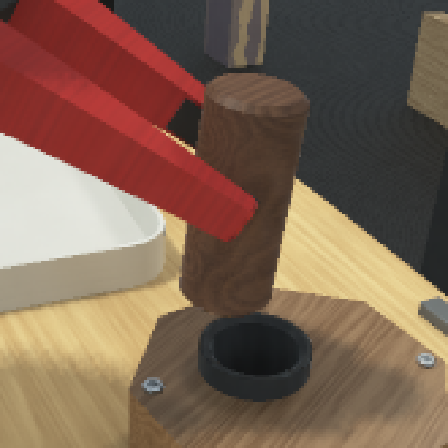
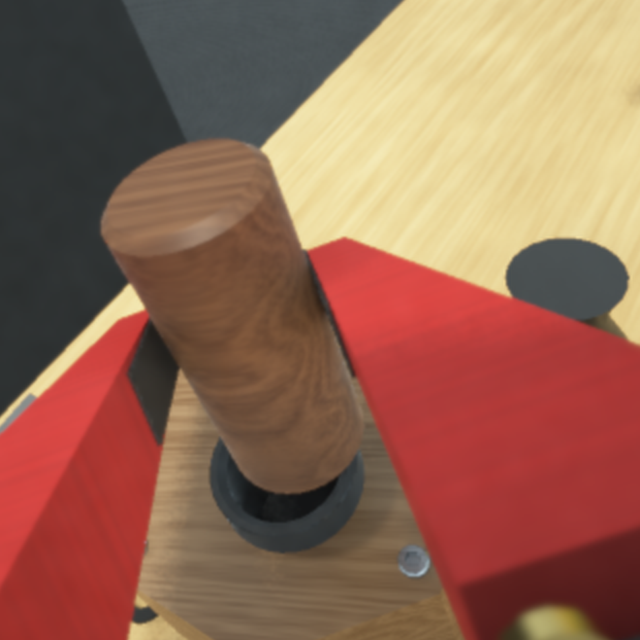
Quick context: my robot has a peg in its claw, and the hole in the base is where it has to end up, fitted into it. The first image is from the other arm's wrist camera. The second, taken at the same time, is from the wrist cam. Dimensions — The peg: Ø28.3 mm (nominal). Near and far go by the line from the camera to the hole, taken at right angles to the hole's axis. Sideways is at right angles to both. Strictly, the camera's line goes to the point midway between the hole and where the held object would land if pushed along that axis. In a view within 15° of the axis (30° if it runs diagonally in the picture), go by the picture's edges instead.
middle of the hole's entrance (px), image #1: [256, 343]
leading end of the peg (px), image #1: [224, 293]
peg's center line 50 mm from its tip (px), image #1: [249, 144]
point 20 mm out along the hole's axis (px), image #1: [261, 292]
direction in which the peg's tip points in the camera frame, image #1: [-0.15, 0.74, 0.65]
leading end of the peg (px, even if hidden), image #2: [299, 435]
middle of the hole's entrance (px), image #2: [280, 458]
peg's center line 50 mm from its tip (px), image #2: [217, 263]
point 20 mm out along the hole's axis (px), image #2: [256, 414]
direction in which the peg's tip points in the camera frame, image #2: [0.32, 0.76, 0.57]
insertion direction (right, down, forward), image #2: [0.31, 0.72, 0.62]
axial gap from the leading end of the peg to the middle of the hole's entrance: 22.7 mm
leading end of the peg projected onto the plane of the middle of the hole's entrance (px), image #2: [324, 486]
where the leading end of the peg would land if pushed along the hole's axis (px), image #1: [219, 352]
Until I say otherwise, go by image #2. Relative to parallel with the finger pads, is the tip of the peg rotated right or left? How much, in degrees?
0.0°
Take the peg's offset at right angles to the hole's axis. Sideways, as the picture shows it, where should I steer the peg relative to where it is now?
Further left
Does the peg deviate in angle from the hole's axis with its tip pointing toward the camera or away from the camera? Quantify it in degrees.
toward, 3.7°
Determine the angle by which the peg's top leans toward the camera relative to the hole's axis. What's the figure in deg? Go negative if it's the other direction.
-3.7
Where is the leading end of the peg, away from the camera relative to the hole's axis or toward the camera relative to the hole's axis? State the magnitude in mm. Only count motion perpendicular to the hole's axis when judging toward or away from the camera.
toward, 11.8 mm
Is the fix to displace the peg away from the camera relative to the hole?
Yes
